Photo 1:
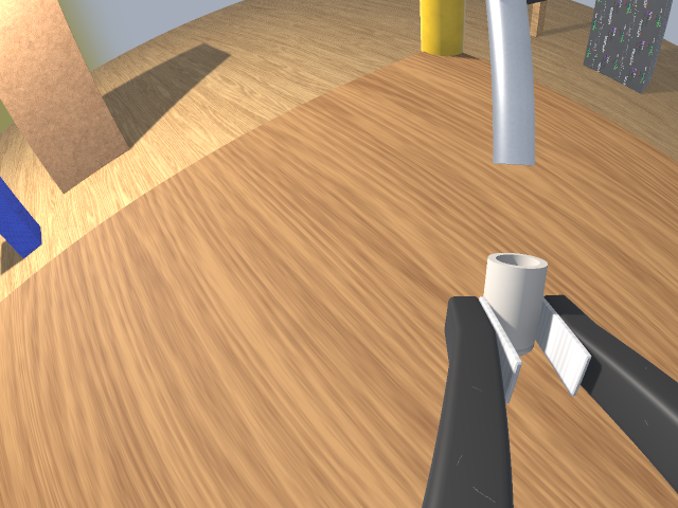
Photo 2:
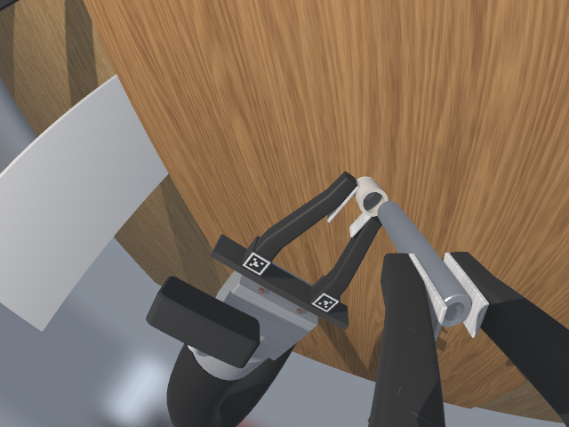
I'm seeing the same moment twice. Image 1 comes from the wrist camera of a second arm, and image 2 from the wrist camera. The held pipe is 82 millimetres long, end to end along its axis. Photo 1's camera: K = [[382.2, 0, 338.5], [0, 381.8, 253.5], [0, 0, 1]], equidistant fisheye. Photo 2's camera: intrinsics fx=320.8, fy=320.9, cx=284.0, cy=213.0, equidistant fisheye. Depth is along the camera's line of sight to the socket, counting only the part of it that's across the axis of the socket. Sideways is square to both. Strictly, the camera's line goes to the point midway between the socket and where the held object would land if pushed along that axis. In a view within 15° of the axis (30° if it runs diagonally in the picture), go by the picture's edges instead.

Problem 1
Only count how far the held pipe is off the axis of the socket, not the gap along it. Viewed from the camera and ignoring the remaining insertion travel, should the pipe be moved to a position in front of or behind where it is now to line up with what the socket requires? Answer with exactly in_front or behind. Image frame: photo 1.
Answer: in_front
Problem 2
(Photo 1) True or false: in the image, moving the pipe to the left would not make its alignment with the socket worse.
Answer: False
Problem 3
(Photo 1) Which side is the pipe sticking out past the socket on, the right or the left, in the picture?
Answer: left
